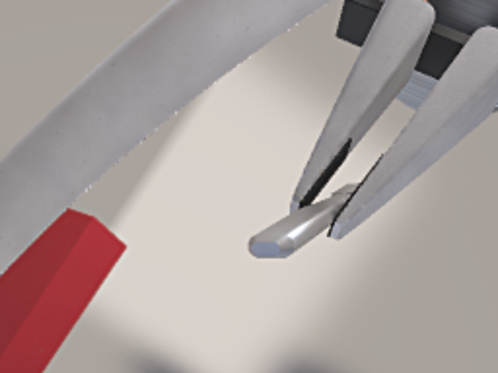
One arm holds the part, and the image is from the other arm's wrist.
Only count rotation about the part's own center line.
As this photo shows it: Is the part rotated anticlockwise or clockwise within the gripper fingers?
anticlockwise
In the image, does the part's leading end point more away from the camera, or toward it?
toward
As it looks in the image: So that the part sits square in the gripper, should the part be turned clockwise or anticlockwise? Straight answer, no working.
clockwise
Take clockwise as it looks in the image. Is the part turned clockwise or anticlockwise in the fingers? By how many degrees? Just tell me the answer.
anticlockwise, 29°
